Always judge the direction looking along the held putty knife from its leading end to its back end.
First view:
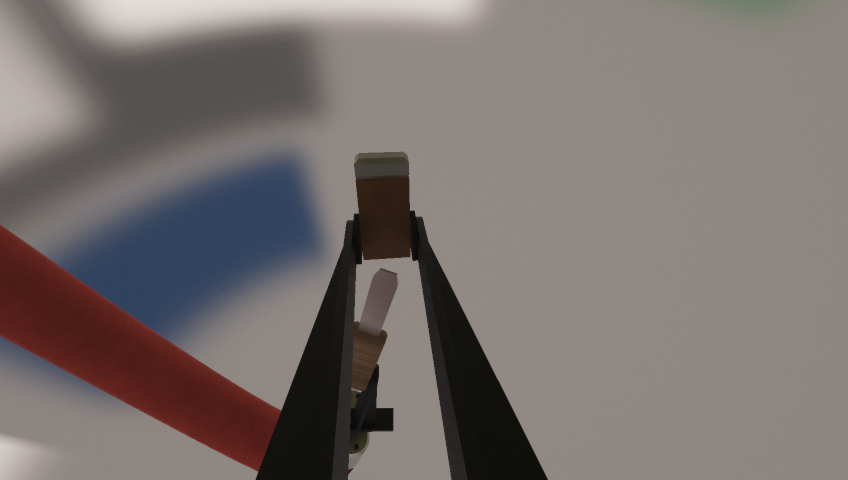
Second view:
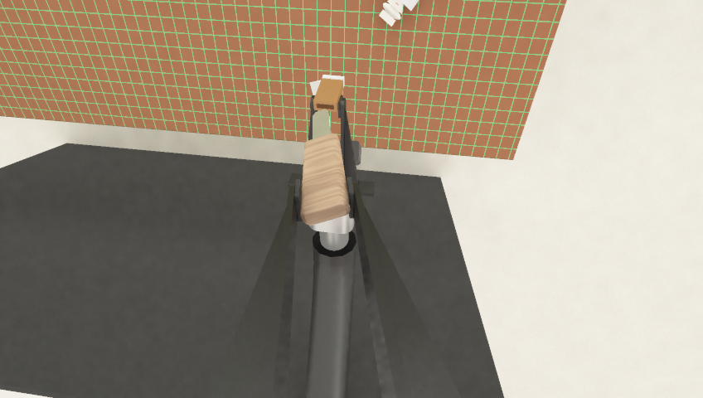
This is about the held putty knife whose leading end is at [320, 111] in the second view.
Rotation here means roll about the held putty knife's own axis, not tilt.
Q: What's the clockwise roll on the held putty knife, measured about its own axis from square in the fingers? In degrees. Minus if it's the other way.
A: 17.1
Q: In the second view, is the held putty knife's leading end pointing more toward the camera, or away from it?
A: Away
